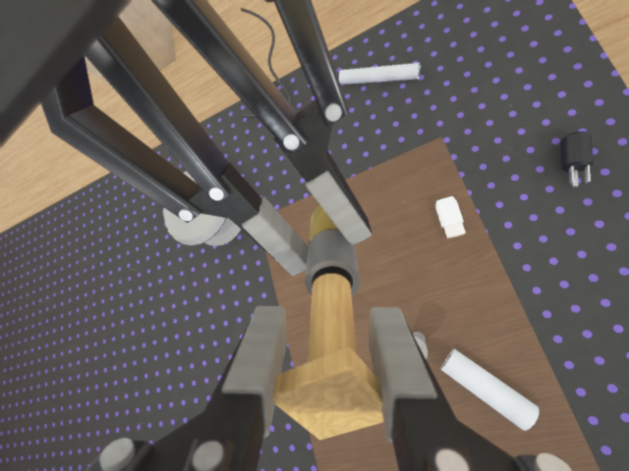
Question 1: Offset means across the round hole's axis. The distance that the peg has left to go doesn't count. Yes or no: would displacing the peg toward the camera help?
Yes

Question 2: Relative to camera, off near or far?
Far
